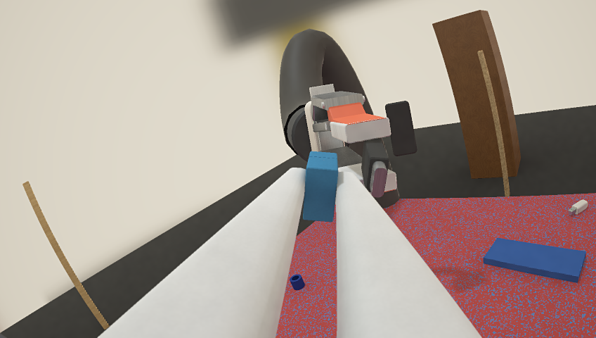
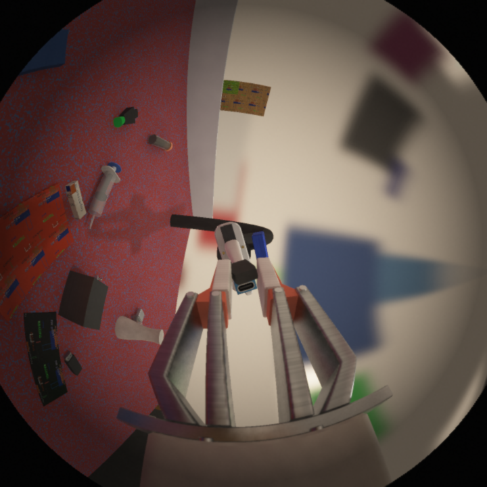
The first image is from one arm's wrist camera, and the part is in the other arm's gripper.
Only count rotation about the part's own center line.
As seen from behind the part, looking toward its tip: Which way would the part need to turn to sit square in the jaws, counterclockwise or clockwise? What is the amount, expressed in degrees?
13° clockwise
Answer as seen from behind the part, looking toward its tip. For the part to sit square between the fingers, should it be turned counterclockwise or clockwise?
Clockwise
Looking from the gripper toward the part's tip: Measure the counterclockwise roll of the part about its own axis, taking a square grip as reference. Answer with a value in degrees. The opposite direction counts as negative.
13
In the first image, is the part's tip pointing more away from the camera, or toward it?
Toward
